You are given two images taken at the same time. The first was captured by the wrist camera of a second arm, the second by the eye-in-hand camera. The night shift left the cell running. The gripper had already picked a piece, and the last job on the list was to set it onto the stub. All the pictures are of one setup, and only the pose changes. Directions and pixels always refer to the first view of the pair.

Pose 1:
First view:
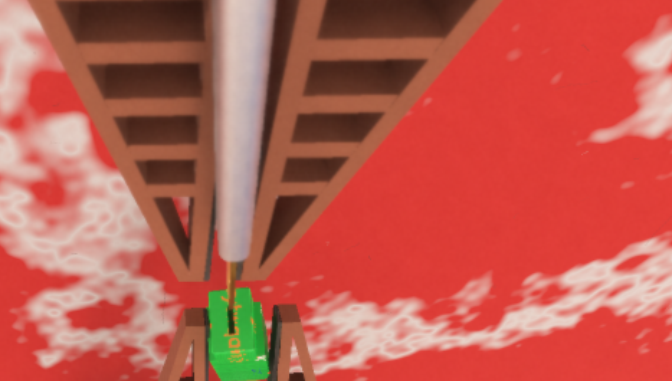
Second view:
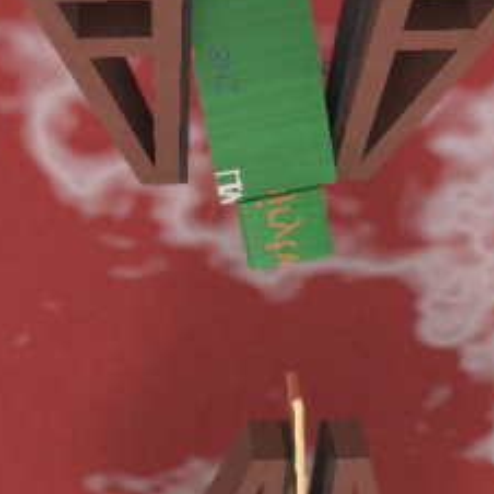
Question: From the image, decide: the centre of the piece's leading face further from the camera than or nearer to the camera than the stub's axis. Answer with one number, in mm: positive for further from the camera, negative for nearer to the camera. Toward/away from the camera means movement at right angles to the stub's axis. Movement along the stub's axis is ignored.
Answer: +1.3

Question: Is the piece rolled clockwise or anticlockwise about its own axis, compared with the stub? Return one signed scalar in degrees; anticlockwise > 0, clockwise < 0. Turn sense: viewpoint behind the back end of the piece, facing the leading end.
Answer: 0

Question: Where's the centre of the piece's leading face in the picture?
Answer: [230, 320]

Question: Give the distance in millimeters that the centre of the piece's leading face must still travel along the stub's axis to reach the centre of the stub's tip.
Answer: 20.5 mm

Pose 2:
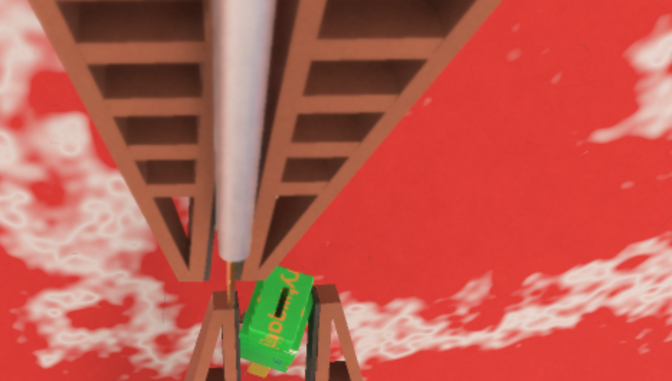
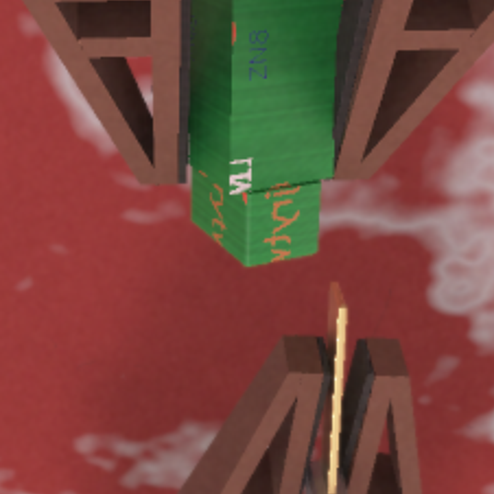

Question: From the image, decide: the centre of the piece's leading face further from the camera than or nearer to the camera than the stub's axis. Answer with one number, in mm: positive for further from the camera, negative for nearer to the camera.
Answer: +2.6

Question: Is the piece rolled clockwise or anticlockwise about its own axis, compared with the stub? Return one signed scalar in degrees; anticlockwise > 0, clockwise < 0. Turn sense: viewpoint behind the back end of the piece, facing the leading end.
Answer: +22

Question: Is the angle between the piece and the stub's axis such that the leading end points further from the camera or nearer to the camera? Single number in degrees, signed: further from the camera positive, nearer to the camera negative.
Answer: -2

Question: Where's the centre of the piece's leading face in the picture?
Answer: [281, 302]

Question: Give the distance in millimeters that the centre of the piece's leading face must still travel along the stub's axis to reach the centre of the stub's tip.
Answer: 7.7 mm

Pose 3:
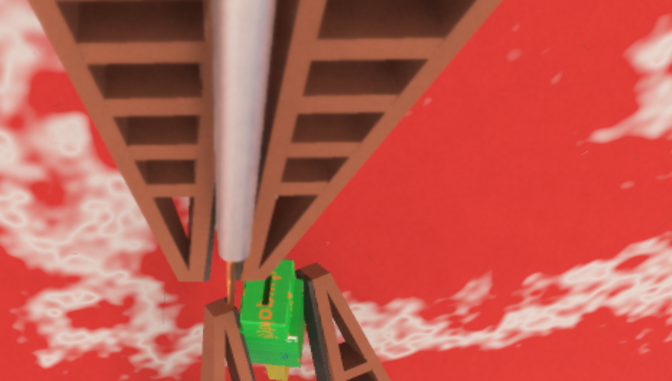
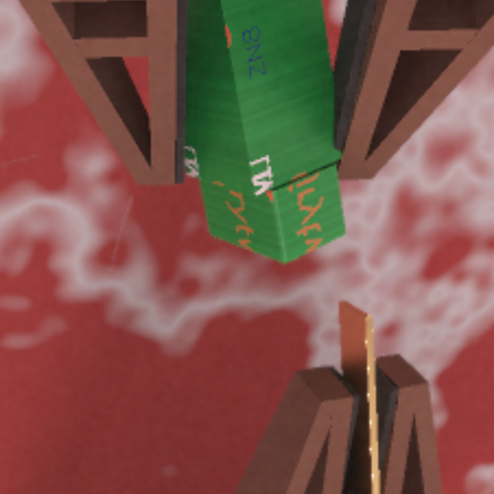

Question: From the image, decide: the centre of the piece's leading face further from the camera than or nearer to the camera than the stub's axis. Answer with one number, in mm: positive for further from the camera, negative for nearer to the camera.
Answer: +5.1

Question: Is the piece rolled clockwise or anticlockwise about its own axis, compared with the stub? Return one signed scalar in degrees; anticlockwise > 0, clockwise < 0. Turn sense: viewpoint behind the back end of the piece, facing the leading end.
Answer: +12

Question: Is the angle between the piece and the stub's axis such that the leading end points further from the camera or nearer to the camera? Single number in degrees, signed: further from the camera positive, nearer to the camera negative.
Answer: +2

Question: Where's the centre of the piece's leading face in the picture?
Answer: [266, 290]

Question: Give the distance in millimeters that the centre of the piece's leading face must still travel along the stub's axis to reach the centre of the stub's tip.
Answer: 9.5 mm

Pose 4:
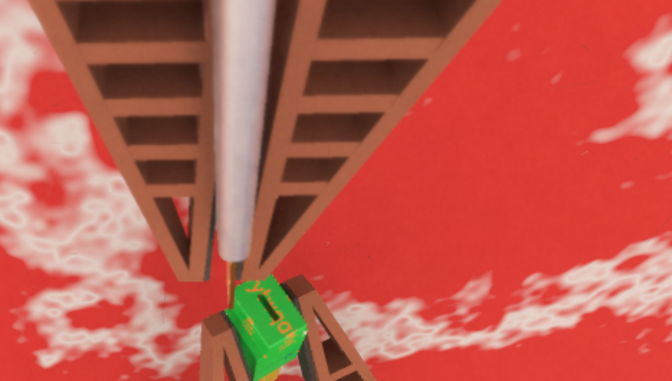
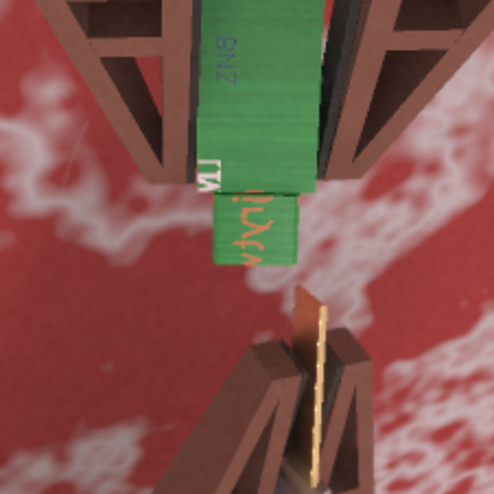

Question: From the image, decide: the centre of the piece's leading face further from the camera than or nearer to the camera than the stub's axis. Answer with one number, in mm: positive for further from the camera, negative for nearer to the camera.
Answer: +1.6

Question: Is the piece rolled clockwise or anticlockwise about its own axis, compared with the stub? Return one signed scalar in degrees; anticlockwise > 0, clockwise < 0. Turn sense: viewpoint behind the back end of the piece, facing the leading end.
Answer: -28

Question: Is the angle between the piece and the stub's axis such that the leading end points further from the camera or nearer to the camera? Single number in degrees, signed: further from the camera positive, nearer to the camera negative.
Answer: 0

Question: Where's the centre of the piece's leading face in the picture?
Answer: [268, 307]

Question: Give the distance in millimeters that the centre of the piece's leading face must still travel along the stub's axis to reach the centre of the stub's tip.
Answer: 9.8 mm

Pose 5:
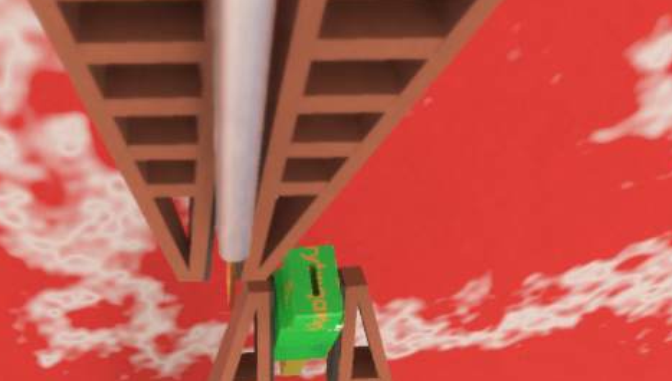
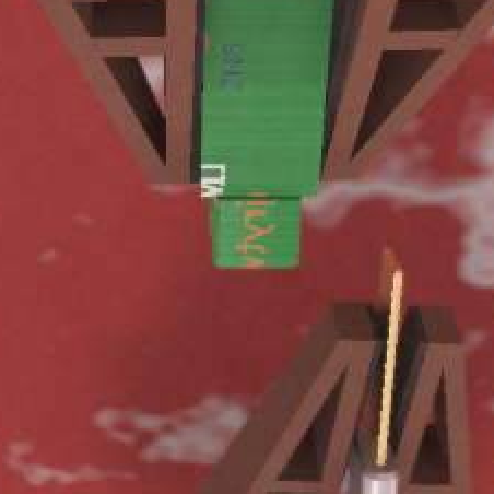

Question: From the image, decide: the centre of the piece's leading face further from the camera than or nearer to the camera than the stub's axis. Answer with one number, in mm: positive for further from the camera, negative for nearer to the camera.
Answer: +6.9

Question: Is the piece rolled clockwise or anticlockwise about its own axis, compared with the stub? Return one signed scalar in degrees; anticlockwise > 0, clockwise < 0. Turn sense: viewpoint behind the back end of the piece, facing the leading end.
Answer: -1

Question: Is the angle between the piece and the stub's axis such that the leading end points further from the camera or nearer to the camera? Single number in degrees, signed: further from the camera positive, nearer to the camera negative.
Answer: +2

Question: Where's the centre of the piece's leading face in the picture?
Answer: [314, 279]

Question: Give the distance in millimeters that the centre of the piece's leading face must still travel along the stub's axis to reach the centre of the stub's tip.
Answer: 1.9 mm
